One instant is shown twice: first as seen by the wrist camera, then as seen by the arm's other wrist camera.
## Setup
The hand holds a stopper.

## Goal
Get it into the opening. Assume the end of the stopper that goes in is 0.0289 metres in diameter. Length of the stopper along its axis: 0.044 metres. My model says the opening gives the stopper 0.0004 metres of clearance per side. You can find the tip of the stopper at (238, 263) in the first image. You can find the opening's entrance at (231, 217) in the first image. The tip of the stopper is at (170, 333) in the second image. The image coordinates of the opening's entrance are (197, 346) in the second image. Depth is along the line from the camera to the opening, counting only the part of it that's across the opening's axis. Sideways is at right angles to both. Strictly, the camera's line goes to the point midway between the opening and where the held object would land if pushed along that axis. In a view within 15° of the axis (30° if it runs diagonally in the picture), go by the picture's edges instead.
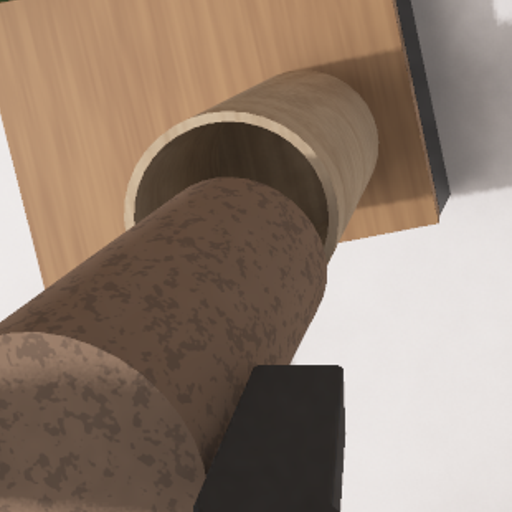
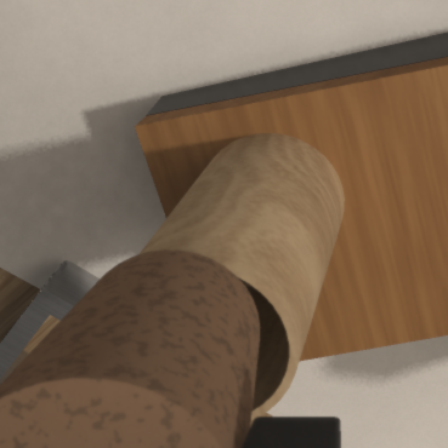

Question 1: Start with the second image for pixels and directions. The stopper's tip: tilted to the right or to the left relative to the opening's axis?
Left

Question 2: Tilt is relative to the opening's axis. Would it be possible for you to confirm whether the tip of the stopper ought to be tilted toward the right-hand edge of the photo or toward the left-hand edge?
It ought to be tilted toward the right-hand edge.

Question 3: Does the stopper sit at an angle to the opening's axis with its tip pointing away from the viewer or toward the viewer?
Away

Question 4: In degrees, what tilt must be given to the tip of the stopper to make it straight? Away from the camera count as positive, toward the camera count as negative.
-11°

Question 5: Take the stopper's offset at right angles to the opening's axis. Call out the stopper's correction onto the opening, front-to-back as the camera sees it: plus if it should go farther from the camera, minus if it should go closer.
+3.7 mm

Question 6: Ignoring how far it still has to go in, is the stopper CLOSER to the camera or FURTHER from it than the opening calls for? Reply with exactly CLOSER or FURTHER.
CLOSER
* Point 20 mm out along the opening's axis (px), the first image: (188, 261)
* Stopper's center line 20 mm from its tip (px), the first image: (174, 338)
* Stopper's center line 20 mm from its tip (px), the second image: (140, 398)
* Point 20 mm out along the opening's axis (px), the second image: (154, 430)
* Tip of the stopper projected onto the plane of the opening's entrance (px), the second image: (180, 317)
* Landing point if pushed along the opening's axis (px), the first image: (246, 253)
